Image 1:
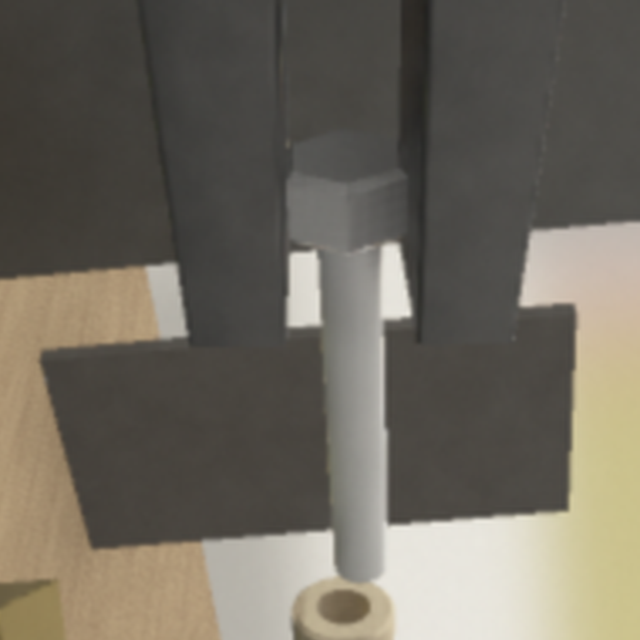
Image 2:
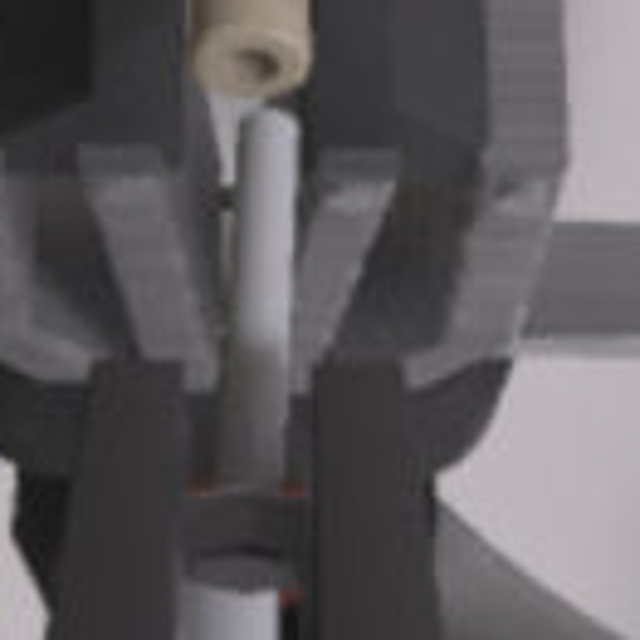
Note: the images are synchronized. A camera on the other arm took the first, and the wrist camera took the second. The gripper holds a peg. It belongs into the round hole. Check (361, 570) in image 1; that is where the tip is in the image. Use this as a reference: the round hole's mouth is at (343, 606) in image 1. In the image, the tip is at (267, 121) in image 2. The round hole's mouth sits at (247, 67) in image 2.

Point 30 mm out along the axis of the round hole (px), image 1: (343, 253)
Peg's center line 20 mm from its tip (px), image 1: (352, 342)
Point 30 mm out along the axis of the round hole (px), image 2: (243, 469)
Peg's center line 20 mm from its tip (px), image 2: (253, 389)
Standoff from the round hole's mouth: 4.1 mm
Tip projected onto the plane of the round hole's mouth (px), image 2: (267, 71)
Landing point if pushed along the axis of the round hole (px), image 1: (360, 609)
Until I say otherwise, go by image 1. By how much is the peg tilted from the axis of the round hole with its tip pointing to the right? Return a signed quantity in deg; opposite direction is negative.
2
